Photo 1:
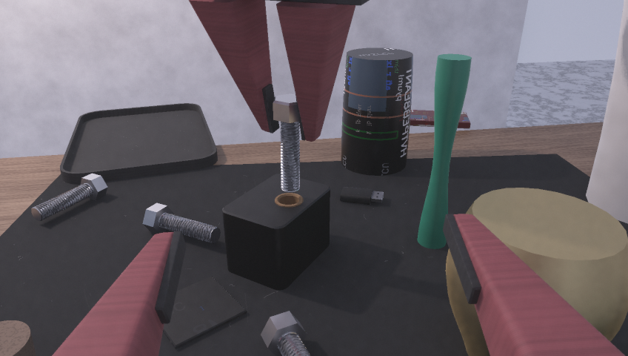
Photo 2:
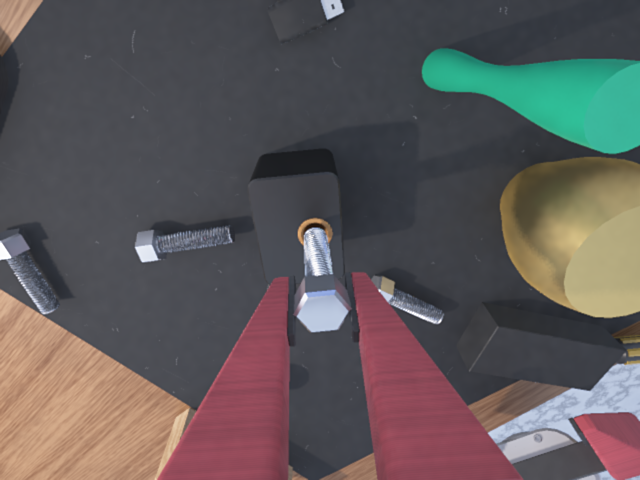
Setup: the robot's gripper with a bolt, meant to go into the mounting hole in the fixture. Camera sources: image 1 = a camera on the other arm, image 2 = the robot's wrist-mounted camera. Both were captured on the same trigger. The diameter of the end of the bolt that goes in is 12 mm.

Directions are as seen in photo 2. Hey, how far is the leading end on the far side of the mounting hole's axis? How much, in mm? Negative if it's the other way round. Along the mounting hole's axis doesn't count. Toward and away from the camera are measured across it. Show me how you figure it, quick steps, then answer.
Photo 2: leading end at x=315, y=237, mounting hole at x=315, y=234
Photo 1: leading end at x=290, y=188, mounting hole at x=289, y=199
Let g be the gap along the axis, d the offset away from photo 2's camera, and s the offset to the right in photo 2
s ≈ 0.1 mm
In photo 2 it looks 1.6 mm out along the axis: 0.47 g + 0.88 d = 1.6
In photo 1 it looks 6.5 mm out along the axis: 0.88 g - 0.38 d - 0.28 s = 6.5
Solving: g = 6.7 mm, d = -1.7 mm
Final answer: -1.7
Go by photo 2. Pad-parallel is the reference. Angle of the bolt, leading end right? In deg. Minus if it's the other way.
-1
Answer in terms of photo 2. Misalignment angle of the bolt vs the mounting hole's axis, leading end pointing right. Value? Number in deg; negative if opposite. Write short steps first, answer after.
Leading end at x=315, y=237
50 mm back along its center line: x=321, y=299
If it were straight, that would be at x=318, y=300
The difference has a component of 2.6 px right
At about 2.61 px/mm, that's 2.6 / 2.61 = 1.0 mm
Its back end leans asin(1.0 / 50) = 1° that way, so its leading end points left
Final answer: -1
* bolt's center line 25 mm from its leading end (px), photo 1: x=290, y=151
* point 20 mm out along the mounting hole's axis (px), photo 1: x=288, y=170
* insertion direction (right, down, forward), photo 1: [0.00, 0.90, 0.43]
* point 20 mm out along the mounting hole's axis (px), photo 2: x=316, y=254
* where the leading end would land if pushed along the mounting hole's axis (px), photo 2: x=315, y=231
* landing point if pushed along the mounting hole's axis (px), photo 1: x=290, y=198
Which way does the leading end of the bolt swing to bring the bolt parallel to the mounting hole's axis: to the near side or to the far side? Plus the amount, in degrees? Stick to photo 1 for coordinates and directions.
1 degree to the near side
